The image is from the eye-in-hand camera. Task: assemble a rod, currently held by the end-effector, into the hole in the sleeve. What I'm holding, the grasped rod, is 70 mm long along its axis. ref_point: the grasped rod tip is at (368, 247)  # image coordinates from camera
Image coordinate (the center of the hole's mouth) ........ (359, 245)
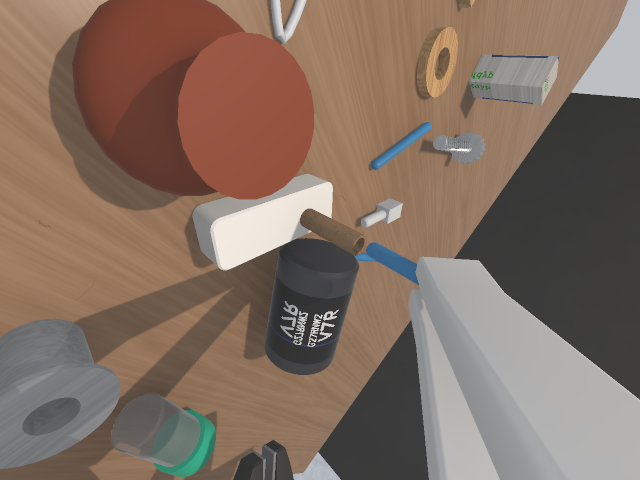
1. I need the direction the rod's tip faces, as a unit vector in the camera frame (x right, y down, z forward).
[-0.67, -0.41, 0.62]

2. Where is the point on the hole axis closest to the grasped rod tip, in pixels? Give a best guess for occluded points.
(368, 249)

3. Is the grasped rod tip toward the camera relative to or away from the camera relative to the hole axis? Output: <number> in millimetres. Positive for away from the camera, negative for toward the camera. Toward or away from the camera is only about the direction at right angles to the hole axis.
-1

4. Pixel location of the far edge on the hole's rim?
(363, 247)

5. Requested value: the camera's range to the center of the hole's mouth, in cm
13.0 cm

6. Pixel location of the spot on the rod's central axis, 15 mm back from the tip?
(396, 262)

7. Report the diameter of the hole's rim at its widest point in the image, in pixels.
16 px

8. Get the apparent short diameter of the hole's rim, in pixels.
8 px

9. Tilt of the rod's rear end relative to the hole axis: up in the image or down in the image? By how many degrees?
down, 1.0 degrees

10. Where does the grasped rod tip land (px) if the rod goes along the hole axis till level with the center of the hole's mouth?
(359, 242)
